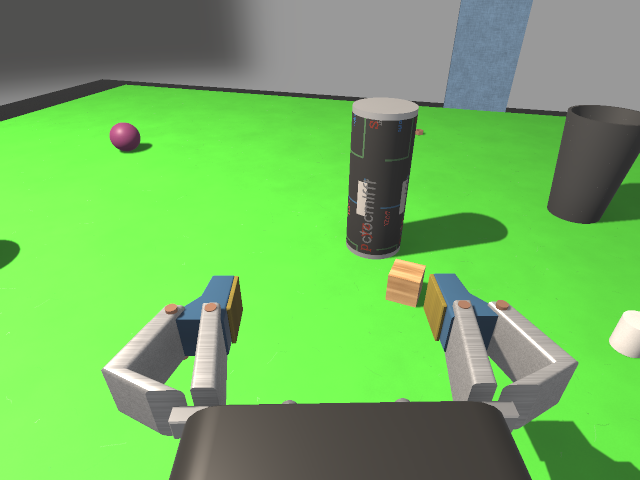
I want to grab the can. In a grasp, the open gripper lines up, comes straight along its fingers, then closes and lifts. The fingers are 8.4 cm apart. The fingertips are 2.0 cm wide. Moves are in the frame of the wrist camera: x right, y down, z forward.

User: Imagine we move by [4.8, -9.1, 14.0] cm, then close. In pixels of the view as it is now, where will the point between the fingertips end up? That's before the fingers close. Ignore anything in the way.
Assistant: [387, 156]

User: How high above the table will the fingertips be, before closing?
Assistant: 10.0 cm

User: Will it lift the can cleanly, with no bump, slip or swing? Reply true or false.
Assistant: false

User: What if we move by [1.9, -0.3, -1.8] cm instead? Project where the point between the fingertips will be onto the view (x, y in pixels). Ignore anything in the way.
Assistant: [381, 290]

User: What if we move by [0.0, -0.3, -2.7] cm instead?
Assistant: [336, 293]

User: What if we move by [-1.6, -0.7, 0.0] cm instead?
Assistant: [299, 276]

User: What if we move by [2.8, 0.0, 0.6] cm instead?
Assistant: [394, 290]

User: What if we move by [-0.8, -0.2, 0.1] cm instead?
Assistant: [316, 287]

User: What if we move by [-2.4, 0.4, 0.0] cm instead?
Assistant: [280, 299]

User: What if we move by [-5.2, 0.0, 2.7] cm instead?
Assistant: [231, 285]
